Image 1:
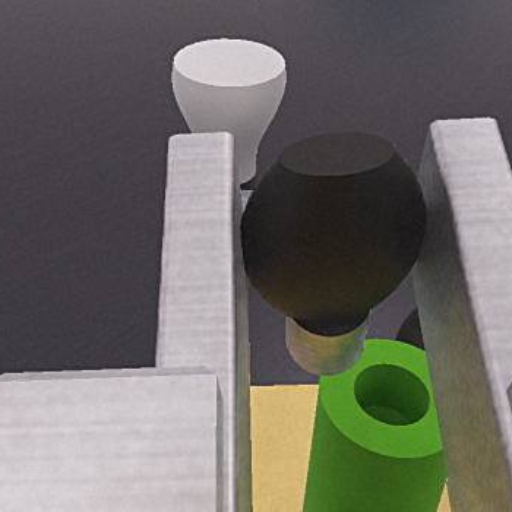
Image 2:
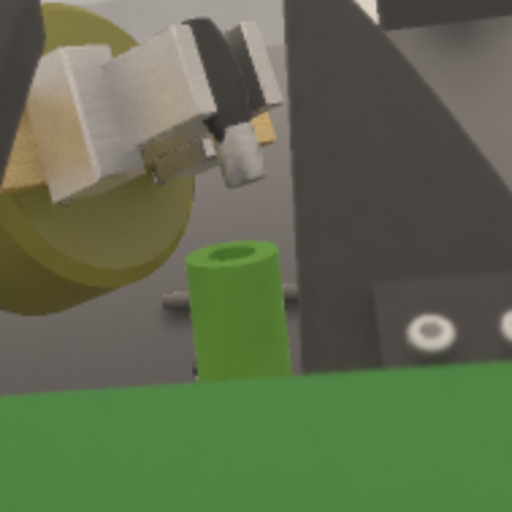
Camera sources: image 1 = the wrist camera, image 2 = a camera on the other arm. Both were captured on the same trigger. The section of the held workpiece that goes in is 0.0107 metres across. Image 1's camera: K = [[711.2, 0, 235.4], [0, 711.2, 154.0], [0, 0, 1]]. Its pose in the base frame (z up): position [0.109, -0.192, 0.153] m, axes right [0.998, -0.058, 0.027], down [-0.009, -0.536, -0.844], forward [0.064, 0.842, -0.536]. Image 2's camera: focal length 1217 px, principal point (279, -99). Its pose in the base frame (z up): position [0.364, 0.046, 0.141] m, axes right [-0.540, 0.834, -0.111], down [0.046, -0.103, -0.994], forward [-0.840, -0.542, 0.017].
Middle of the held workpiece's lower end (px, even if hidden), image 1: (325, 338)
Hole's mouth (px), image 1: (391, 393)
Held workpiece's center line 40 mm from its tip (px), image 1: (336, 162)
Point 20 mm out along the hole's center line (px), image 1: (413, 294)
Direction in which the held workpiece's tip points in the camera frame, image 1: [0.07, 0.61, 0.79]
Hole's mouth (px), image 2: (231, 253)
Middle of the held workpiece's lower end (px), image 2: (248, 182)
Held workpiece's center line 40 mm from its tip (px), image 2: (198, 26)
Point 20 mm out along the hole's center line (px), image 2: (222, 166)
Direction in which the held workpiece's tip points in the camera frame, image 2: [0.32, 0.90, -0.30]
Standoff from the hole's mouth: 14 mm
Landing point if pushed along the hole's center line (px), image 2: (254, 239)
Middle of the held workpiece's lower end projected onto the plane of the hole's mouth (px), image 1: (316, 404)
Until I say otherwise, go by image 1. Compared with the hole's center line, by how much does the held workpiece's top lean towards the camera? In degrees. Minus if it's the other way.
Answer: 21
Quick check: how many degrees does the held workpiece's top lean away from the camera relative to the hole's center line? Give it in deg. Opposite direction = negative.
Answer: -21
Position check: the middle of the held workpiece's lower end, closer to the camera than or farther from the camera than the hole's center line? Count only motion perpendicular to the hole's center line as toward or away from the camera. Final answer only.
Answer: Closer
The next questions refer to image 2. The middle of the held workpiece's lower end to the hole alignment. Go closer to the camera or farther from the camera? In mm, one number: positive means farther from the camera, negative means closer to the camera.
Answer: -10
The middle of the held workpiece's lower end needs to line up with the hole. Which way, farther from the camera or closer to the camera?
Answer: Closer
